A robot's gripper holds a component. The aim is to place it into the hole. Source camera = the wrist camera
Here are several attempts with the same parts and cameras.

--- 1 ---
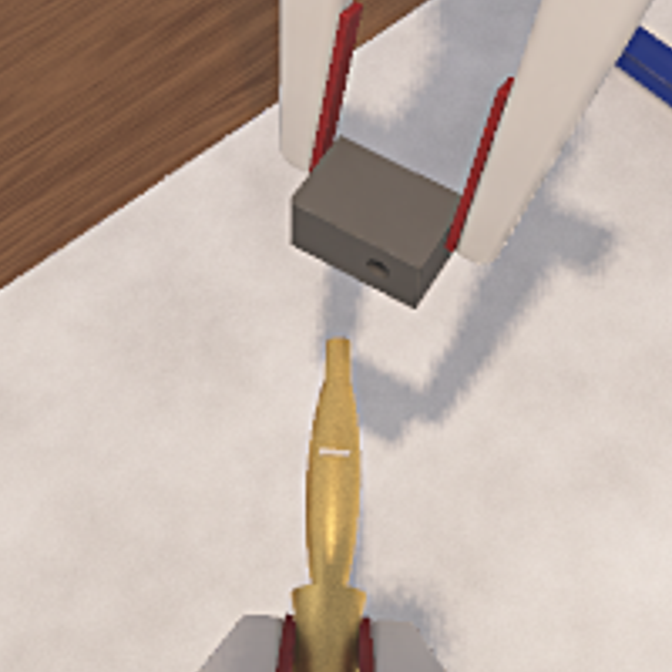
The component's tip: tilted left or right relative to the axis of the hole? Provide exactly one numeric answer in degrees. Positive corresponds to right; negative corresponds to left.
-29
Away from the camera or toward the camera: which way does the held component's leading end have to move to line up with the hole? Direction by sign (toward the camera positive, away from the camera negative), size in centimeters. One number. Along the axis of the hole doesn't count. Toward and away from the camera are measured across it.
+0.39
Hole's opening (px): (378, 268)
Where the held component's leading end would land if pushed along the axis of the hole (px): (380, 283)
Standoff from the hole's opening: 1.31 cm

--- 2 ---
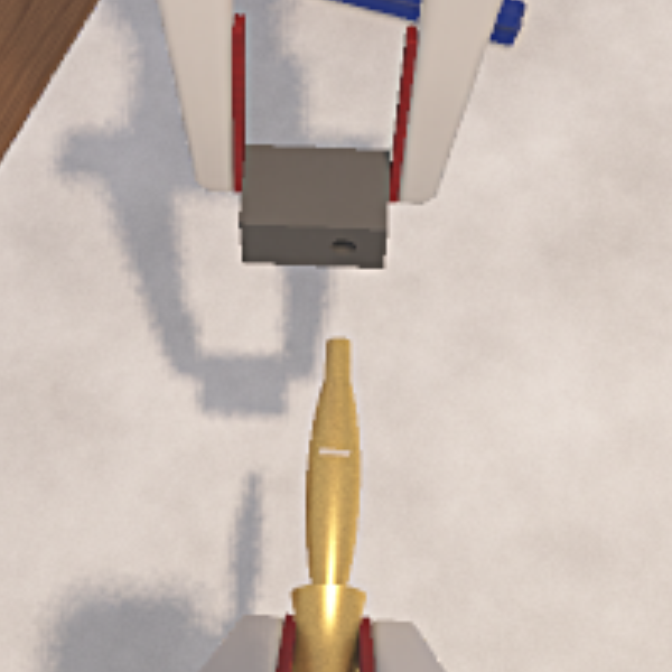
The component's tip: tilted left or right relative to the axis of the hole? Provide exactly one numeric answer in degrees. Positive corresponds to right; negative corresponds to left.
0
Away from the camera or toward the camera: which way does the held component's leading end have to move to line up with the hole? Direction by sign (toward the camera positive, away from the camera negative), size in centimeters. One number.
0.00
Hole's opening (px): (342, 247)
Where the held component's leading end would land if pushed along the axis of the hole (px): (342, 247)
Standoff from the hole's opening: 1.81 cm

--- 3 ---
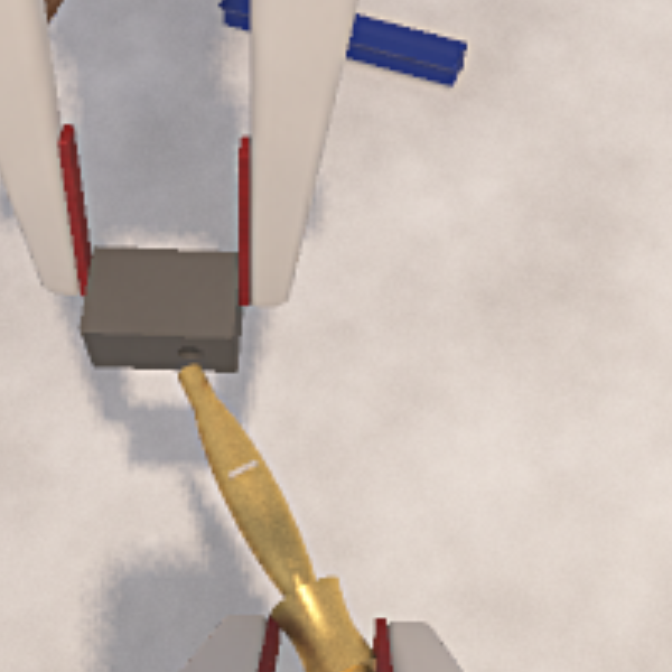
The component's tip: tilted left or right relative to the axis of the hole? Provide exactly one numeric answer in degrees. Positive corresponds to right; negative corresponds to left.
-29
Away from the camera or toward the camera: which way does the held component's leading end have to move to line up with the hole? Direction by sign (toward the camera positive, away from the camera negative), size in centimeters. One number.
-0.45
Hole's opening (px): (190, 353)
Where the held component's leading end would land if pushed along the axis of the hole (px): (192, 341)
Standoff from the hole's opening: 0.55 cm

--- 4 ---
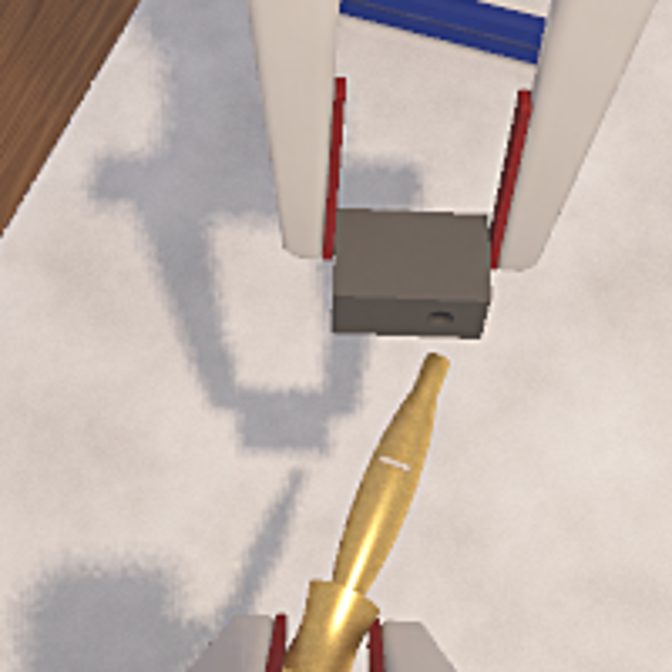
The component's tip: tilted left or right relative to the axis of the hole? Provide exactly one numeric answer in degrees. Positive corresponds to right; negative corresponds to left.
+20
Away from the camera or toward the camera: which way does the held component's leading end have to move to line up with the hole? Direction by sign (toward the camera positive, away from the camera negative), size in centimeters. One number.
+0.35
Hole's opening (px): (440, 318)
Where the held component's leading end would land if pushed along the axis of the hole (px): (437, 328)
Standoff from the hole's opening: 0.56 cm
